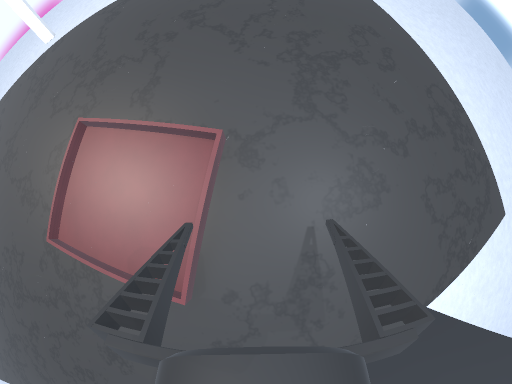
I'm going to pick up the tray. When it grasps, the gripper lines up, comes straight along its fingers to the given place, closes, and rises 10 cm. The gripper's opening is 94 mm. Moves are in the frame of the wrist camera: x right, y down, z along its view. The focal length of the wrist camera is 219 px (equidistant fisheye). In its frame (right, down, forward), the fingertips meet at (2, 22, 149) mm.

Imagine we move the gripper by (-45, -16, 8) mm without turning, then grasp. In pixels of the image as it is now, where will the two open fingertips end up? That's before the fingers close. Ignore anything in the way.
(143, 200) and (262, 198)

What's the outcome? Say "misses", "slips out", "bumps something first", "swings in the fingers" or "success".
misses
